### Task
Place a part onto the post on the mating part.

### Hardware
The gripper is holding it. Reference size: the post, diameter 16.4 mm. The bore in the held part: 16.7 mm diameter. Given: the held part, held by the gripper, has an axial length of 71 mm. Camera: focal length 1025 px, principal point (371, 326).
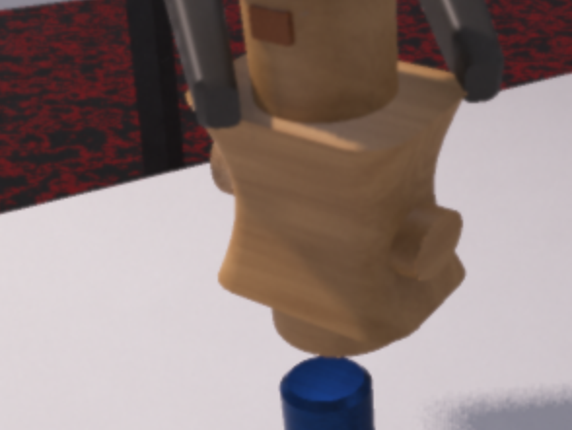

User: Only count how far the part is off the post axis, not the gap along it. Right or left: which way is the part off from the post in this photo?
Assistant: It's off to the right.
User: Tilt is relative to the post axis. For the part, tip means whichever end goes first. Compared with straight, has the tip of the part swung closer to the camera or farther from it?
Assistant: farther
